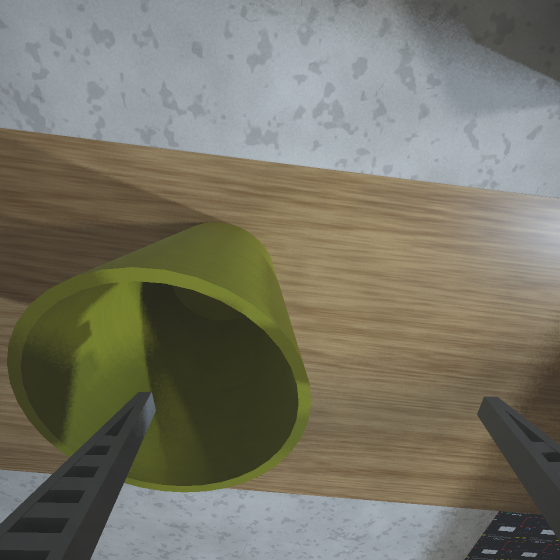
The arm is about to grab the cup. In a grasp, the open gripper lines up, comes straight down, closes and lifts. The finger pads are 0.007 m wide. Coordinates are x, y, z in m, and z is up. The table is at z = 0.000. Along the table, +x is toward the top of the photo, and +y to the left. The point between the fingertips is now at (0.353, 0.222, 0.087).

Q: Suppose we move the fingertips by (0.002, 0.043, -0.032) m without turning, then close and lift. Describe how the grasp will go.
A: It's held firmly, and lifts cleanly.
